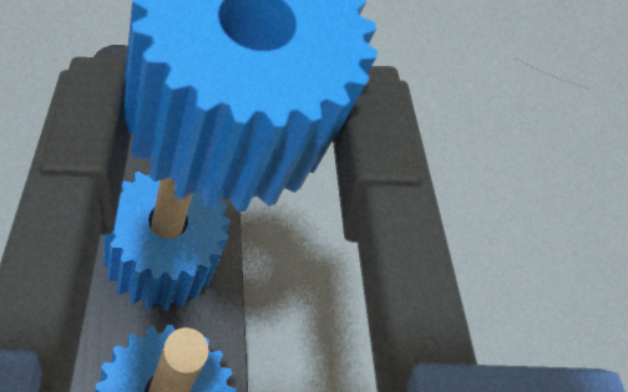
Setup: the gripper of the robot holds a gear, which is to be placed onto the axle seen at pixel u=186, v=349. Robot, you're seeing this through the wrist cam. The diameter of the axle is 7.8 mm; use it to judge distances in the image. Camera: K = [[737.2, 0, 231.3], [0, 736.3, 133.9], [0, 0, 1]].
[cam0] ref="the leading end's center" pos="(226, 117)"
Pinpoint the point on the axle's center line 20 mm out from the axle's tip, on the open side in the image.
(202, 314)
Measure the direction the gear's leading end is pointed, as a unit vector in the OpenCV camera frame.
[-0.18, 0.51, 0.84]
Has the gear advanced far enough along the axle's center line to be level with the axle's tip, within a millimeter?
no
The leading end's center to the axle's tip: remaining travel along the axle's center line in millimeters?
38.9 mm
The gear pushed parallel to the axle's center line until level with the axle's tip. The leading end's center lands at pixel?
(192, 226)
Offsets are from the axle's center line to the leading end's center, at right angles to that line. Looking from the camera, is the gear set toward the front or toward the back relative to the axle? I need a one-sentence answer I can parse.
It is set toward the back.
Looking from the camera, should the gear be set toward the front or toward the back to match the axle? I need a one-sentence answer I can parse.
It should be set toward the front.
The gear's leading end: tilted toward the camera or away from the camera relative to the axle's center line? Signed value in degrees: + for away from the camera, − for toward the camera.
0
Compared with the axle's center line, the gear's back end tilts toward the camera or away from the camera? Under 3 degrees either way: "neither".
neither
